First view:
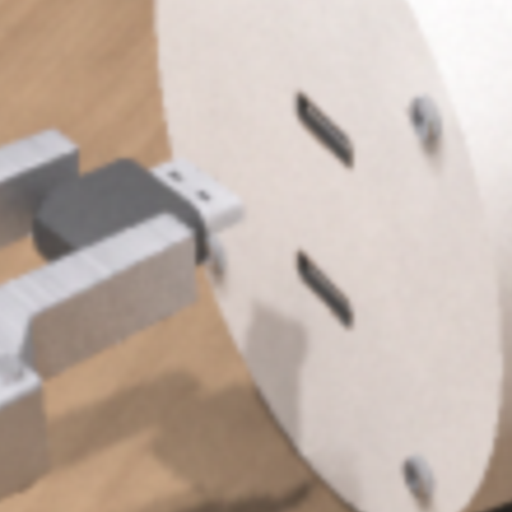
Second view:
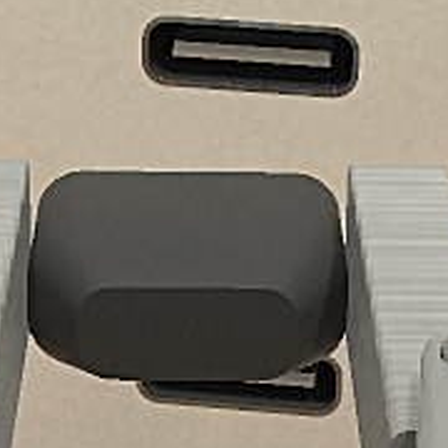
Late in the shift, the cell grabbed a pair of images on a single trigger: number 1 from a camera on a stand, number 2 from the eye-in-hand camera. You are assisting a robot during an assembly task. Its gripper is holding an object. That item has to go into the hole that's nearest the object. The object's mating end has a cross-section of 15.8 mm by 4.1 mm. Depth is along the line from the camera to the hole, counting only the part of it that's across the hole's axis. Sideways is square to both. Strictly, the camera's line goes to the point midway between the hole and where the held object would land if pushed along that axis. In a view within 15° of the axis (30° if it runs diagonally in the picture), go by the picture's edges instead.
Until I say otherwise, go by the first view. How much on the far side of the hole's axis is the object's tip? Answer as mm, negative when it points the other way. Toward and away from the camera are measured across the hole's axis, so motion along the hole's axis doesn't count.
5
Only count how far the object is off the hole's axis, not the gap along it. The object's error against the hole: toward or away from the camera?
Away
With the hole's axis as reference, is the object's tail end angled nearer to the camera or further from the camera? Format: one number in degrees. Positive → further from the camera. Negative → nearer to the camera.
-6
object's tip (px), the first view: (212, 188)
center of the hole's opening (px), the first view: (323, 129)
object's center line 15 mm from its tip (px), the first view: (125, 226)
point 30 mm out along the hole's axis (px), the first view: (136, 185)
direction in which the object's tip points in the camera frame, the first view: [0.77, -0.33, 0.55]
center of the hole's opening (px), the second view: (250, 56)
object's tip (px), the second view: (188, 193)
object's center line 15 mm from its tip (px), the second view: (188, 270)
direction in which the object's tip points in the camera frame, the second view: [-0.02, -0.39, 0.92]
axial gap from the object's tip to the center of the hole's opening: 17 mm
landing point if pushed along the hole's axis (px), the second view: (220, 125)
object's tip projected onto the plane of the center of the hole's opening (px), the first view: (316, 157)
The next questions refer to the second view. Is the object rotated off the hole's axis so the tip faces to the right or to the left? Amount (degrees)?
8 deg left
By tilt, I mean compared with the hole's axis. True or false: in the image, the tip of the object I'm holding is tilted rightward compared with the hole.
False
